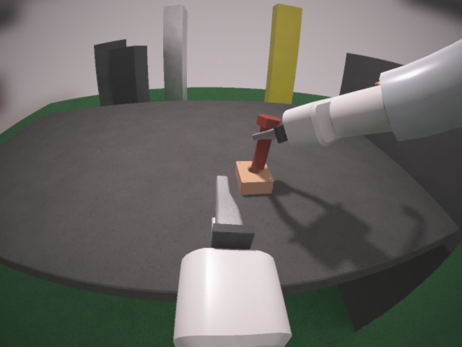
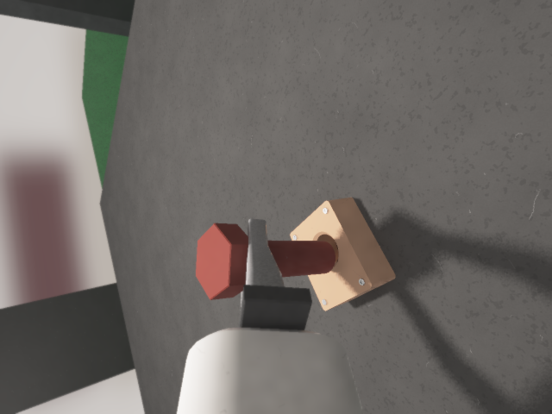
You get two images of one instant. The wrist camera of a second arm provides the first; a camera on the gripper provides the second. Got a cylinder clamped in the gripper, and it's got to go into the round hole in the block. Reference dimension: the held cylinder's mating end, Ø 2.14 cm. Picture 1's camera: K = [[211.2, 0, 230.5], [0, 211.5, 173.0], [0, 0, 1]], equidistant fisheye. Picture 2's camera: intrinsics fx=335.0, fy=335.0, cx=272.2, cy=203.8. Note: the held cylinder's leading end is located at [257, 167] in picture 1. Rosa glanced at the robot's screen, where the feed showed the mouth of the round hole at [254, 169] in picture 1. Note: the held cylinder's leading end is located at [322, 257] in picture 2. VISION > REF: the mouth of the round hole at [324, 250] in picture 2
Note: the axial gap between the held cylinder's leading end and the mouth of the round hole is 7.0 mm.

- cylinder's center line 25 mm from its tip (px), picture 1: [261, 152]
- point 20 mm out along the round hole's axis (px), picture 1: [256, 158]
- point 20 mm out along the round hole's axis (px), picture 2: [302, 256]
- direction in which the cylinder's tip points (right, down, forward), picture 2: [0.77, 0.08, 0.64]
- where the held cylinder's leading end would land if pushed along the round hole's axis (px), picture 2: [330, 255]
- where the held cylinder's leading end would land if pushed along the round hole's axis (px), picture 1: [257, 170]

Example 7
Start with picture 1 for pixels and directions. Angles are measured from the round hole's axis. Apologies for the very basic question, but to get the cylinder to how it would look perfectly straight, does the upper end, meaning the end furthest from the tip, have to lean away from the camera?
No

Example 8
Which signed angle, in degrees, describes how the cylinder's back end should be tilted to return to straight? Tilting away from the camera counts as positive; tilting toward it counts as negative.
-9°

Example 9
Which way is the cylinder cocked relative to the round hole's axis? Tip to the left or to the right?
left

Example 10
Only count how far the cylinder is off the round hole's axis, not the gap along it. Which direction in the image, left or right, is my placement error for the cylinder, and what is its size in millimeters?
Right, 4.1 mm

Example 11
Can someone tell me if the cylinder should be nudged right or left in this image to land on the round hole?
It should be nudged left.

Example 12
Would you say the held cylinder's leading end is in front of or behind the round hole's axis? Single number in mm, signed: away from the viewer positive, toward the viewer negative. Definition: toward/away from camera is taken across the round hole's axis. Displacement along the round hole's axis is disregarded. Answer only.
-3.8

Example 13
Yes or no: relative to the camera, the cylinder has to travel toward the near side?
No
